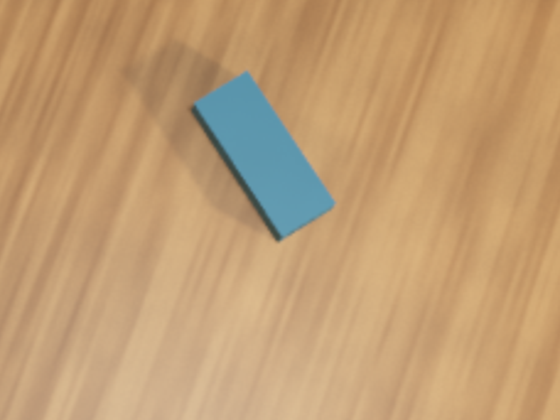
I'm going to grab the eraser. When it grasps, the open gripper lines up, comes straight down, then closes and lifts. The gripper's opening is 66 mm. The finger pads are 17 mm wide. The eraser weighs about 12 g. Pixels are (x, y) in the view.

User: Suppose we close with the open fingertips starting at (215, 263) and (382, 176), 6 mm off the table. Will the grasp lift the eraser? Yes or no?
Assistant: Yes
